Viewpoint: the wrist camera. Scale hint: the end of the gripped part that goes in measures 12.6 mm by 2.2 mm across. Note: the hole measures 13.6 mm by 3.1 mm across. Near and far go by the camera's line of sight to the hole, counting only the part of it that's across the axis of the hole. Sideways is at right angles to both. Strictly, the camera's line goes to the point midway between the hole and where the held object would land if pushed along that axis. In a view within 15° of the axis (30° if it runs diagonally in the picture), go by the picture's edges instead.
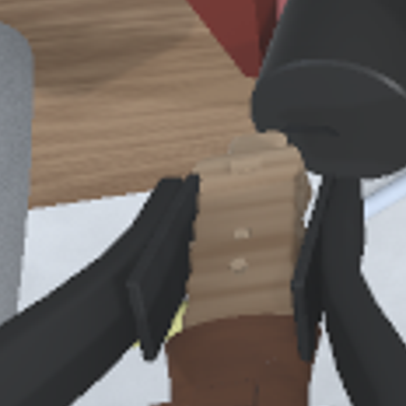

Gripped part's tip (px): [257, 136]
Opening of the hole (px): [310, 129]
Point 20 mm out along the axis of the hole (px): [290, 199]
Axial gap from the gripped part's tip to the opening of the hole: 10.1 mm
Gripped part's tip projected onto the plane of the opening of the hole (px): [268, 102]
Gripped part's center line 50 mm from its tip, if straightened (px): [184, 349]
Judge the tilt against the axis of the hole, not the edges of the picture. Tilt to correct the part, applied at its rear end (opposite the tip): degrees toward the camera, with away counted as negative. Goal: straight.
-4°
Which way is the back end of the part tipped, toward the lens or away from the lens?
Toward the lens
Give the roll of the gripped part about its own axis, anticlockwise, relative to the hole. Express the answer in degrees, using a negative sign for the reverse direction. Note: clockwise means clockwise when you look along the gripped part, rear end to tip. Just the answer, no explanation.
5
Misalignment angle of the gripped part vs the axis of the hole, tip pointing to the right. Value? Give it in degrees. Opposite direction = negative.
-11
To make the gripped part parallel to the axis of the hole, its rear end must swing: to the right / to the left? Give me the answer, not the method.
Left
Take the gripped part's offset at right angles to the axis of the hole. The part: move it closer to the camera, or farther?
Farther
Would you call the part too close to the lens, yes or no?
Yes
